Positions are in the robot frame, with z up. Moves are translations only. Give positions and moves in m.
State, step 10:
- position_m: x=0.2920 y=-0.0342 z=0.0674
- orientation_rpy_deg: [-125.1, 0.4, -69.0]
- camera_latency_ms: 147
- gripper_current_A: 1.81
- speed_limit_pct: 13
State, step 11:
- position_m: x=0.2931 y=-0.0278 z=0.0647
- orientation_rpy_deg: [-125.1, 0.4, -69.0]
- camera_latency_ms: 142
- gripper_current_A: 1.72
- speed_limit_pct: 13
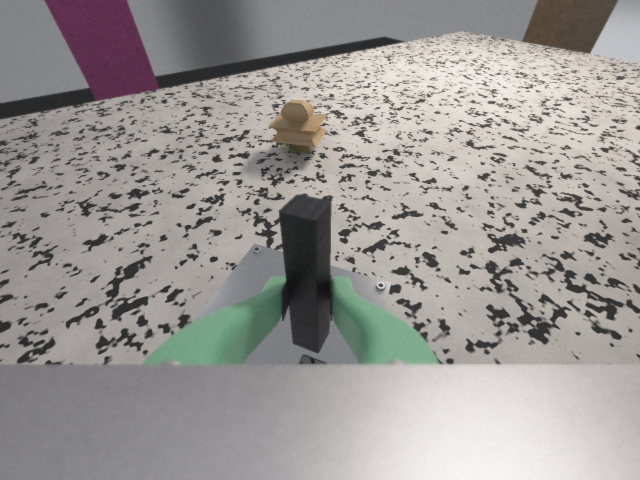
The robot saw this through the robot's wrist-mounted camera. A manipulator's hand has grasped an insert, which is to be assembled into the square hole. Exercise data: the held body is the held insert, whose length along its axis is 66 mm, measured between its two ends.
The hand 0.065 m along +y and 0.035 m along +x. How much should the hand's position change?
x=0.0350 y=0.0650 z=0.0000

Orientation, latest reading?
[-125.1, 0.4, -69.0]
